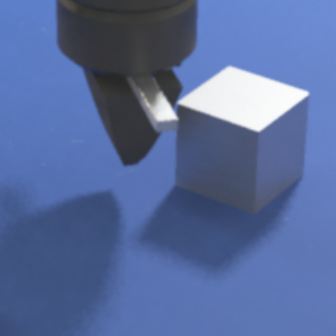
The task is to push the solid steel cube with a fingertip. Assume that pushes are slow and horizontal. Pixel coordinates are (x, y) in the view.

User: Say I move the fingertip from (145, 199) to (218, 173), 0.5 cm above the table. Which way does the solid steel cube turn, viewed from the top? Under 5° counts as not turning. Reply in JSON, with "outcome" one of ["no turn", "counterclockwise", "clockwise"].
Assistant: {"outcome": "clockwise"}
